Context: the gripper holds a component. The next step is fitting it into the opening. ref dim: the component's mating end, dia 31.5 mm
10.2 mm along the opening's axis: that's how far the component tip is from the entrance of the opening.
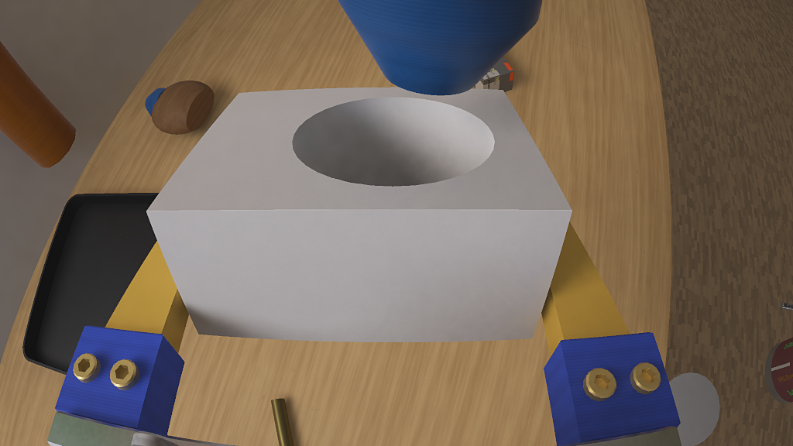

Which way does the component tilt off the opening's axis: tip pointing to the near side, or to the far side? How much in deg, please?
far side, 9°
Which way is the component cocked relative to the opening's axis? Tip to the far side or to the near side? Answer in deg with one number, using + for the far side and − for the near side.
9
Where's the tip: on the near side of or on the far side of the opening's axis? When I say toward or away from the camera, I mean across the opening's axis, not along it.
far side
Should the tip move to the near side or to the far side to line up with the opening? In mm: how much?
near side, 3.0 mm
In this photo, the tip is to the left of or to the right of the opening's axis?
right
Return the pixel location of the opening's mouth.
(393, 132)
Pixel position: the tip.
(430, 72)
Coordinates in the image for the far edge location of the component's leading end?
(429, 54)
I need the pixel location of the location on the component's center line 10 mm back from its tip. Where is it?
(436, 18)
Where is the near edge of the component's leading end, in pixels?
(431, 95)
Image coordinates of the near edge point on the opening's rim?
(388, 186)
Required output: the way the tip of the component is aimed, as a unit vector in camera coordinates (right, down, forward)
[-0.06, 0.70, 0.71]
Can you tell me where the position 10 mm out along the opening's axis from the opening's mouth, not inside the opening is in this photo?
(393, 78)
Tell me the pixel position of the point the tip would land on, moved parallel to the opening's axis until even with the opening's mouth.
(428, 126)
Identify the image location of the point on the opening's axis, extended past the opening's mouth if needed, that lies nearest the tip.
(393, 77)
